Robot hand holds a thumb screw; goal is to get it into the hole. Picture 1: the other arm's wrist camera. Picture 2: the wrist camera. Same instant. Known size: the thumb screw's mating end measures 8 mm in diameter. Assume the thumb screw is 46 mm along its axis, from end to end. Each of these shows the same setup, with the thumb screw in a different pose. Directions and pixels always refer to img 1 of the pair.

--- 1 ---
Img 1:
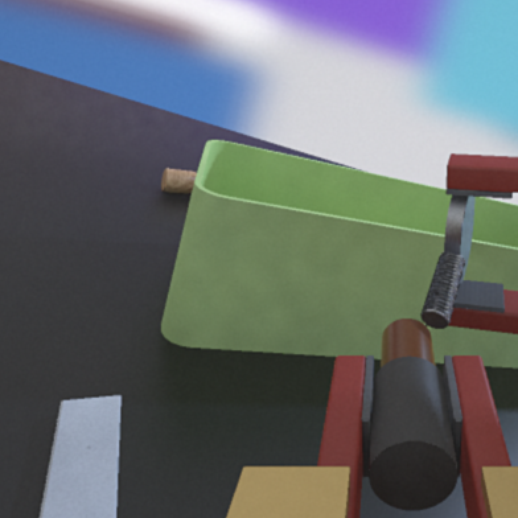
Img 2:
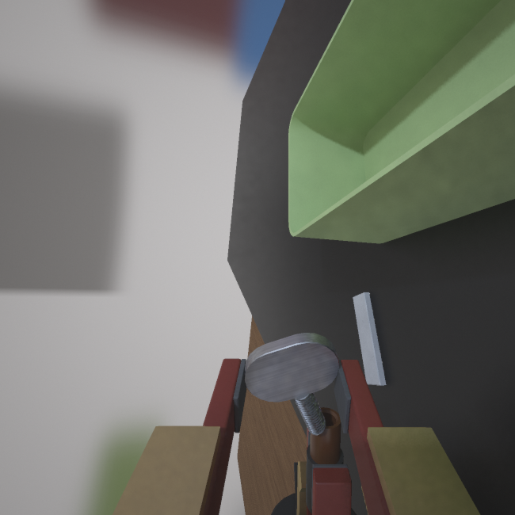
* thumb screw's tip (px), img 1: (434, 320)
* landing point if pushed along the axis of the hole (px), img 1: (435, 324)

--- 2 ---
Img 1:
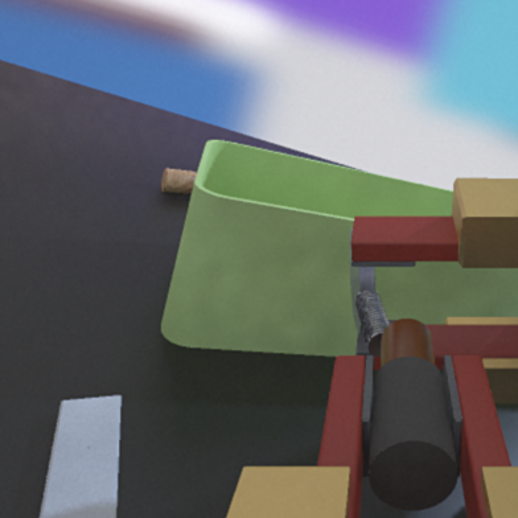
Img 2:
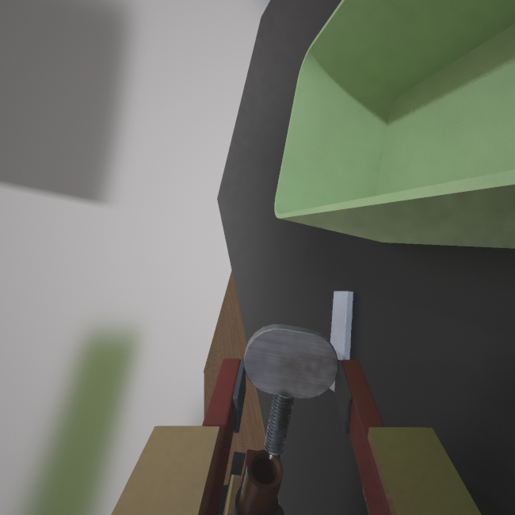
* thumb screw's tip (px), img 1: (381, 344)
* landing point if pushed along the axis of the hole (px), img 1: (381, 348)

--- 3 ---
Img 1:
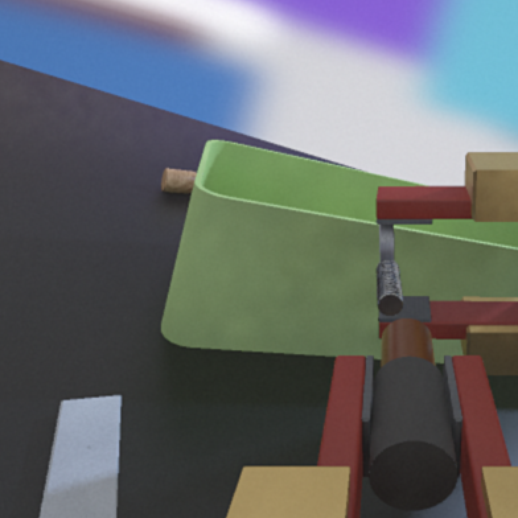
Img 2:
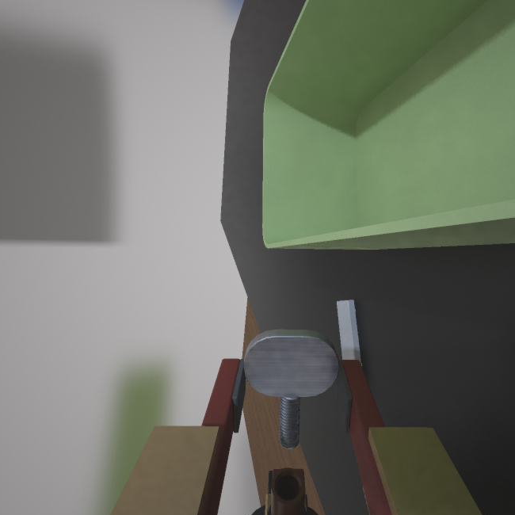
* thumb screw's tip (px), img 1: (390, 305)
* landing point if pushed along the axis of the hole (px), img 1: (390, 340)
